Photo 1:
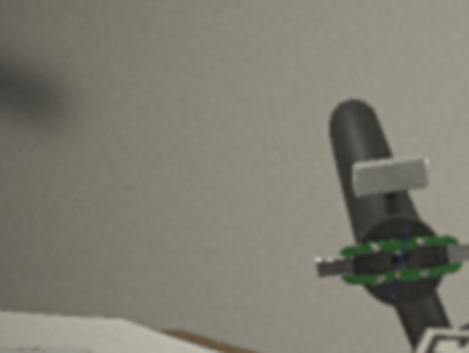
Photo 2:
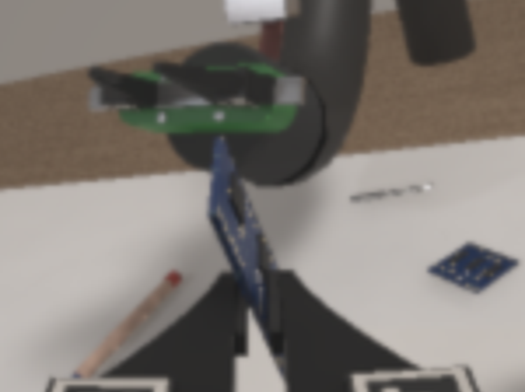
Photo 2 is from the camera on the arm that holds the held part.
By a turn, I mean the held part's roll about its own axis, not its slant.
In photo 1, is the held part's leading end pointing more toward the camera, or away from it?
Toward

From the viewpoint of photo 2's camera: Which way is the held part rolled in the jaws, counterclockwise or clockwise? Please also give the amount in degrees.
Counterclockwise, 20°

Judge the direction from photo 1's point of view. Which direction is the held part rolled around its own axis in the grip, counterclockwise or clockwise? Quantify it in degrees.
Clockwise, 20°

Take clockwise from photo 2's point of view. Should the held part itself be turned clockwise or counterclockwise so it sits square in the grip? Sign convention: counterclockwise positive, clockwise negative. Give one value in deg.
-20

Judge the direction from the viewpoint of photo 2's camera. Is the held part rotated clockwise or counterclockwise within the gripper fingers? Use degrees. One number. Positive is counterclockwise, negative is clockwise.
20
